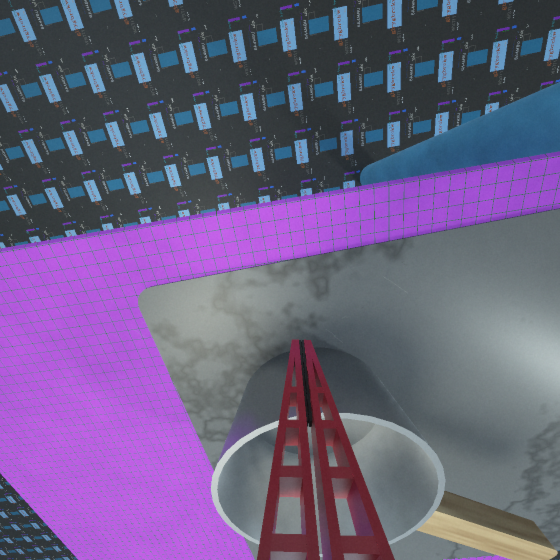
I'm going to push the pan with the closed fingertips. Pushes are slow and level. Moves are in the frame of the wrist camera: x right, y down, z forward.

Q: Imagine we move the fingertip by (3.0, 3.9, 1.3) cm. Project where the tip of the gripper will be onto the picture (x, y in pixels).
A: (350, 403)

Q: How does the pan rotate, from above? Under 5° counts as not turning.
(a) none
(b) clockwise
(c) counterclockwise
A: b
